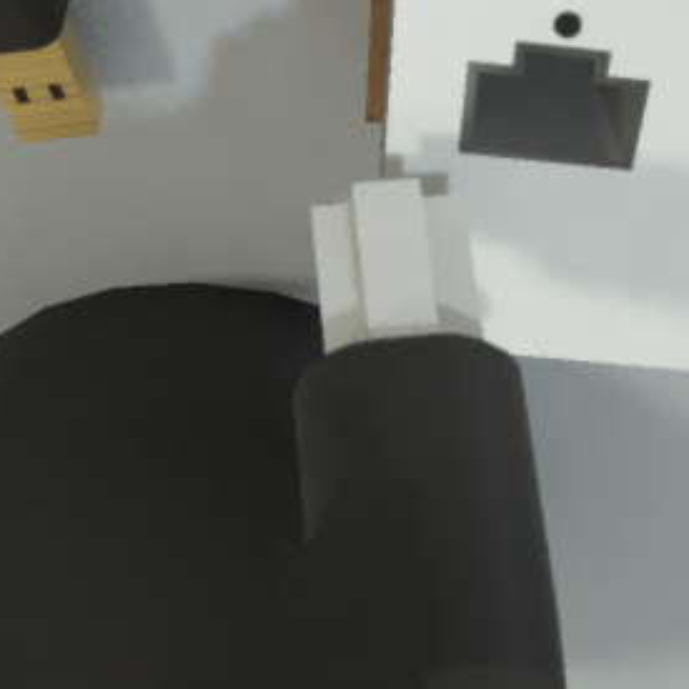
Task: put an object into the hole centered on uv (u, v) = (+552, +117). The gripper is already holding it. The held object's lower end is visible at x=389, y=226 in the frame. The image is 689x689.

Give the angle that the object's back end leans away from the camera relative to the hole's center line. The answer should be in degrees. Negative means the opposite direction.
7.3
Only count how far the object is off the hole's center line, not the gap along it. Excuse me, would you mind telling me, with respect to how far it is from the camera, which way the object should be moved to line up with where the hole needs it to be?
Nearer the camera
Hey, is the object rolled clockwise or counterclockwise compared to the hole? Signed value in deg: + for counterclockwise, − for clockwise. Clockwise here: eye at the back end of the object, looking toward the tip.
5.8
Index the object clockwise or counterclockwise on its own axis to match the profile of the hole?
Clockwise
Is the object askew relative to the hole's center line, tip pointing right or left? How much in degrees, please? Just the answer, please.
8.1° left
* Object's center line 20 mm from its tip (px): x=415, y=444
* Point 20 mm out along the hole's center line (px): x=552, y=309
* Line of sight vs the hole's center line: 40.2°
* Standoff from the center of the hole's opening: 4.9 mm
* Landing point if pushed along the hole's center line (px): x=391, y=182
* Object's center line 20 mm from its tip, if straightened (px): x=376, y=423
